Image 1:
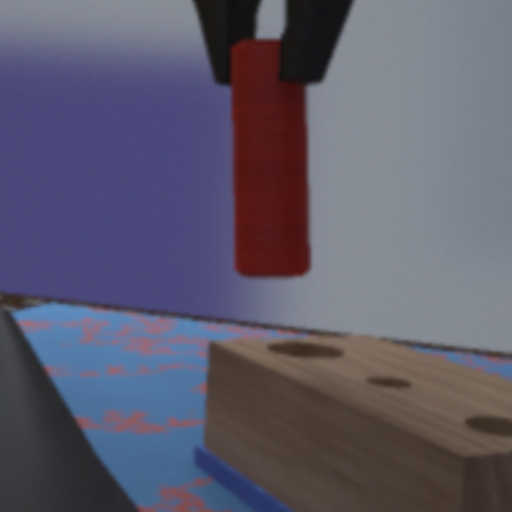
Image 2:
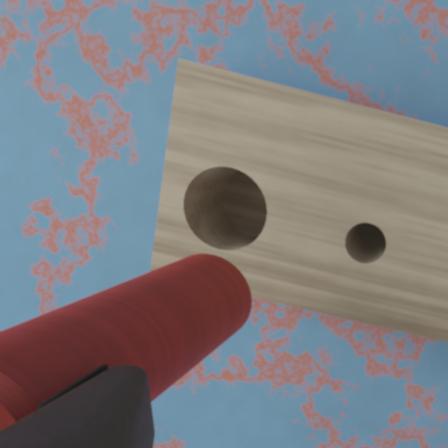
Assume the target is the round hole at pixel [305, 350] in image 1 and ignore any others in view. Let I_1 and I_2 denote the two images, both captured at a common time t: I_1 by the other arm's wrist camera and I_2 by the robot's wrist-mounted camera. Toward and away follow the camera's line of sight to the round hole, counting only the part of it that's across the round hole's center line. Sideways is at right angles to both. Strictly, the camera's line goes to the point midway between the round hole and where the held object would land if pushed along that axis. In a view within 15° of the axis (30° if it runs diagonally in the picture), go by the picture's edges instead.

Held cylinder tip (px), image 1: [272, 275]
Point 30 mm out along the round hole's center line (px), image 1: [310, 260]
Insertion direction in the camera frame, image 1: [-0.05, 1.00, -0.01]
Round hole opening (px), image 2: [225, 209]
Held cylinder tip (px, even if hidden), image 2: [211, 295]
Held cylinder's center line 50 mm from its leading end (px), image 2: [82, 371]
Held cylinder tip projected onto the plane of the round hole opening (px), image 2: [244, 274]
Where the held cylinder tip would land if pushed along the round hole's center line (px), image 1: [268, 358]
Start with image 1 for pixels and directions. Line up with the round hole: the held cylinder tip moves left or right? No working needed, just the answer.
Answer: Right
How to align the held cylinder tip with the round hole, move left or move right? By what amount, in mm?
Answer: Right, 12 mm
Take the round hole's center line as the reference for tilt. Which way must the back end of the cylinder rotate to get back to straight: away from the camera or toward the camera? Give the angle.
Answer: Toward the camera, 1.8°
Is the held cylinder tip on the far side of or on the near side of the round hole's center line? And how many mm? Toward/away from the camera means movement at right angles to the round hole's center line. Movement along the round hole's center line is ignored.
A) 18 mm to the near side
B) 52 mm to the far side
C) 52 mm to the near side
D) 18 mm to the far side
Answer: A
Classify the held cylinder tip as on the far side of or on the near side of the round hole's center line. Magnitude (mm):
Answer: Near side, 18 mm
